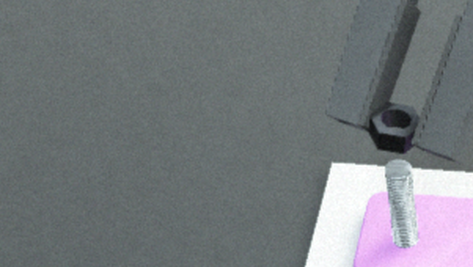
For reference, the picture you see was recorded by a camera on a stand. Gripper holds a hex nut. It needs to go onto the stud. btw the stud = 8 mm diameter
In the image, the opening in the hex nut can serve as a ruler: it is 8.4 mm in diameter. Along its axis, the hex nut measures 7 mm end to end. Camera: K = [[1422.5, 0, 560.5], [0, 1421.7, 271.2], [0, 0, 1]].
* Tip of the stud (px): (397, 168)
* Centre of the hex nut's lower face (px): (394, 137)
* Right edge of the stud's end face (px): (411, 167)
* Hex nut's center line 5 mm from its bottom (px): (395, 124)
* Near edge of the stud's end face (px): (399, 178)
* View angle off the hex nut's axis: 47°
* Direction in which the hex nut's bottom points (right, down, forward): [-0.16, 0.66, 0.73]
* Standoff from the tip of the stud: 13 mm
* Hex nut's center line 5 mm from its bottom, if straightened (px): (392, 124)
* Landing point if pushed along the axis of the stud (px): (397, 168)

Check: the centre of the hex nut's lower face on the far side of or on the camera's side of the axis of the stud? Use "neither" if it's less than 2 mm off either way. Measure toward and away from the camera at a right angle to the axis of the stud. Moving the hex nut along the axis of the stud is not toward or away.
neither

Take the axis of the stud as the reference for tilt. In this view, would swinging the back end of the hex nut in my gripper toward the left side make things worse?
No

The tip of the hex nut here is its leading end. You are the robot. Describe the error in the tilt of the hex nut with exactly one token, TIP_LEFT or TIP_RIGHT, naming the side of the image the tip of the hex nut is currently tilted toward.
TIP_LEFT
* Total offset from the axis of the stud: 0 mm
